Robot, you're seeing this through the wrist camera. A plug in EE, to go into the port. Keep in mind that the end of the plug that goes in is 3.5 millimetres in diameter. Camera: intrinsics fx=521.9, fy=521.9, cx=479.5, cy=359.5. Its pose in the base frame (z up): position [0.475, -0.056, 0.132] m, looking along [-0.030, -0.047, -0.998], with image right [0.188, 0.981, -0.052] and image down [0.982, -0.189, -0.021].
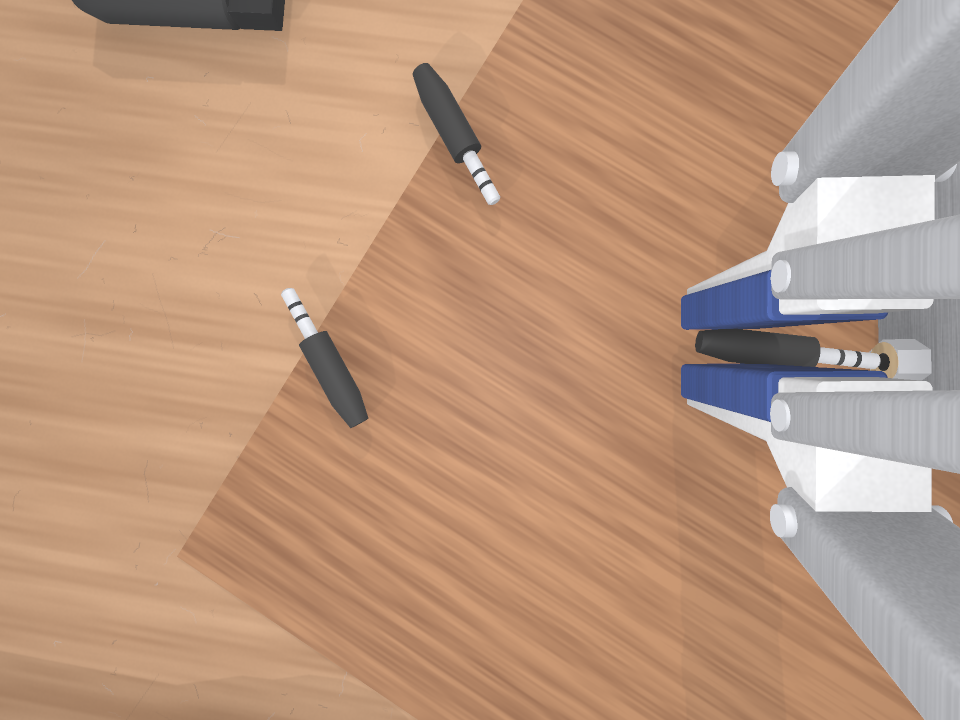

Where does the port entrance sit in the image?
[883, 362]

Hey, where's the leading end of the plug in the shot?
[877, 361]

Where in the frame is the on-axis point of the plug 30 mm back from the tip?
[736, 345]

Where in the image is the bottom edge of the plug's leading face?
[876, 367]

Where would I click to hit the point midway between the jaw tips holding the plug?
[719, 346]

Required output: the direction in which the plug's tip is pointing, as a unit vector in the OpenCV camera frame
[0.99, 0.12, -0.09]

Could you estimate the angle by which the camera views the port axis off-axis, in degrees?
55 degrees

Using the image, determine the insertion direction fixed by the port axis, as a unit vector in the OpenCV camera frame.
[1.00, -0.01, -0.05]

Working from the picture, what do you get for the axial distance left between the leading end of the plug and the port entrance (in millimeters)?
1 mm

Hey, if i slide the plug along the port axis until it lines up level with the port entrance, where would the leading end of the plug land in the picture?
[883, 361]

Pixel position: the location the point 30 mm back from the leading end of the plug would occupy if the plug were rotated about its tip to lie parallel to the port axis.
[737, 362]

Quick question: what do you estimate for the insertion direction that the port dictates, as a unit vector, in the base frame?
[0.18, 0.98, 0.00]

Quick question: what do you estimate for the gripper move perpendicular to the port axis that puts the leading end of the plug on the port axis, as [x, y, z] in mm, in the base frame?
[0.1, 0.0, -0.1]

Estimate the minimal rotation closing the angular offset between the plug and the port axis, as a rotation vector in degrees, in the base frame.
[-2, 0, 7]

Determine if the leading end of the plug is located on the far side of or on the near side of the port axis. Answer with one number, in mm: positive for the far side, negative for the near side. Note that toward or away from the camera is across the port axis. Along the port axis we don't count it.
0

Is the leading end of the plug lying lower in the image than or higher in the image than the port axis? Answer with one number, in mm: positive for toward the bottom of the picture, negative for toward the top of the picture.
0

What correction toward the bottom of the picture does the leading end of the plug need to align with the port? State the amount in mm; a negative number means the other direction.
0

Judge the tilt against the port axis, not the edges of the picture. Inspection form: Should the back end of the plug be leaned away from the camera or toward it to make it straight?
The back end should be leaned 2° toward the camera.

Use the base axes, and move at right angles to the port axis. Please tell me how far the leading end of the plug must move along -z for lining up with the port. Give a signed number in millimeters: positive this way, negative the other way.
0

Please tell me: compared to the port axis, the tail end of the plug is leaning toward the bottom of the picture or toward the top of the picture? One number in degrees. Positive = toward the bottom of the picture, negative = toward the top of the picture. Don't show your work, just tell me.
-7
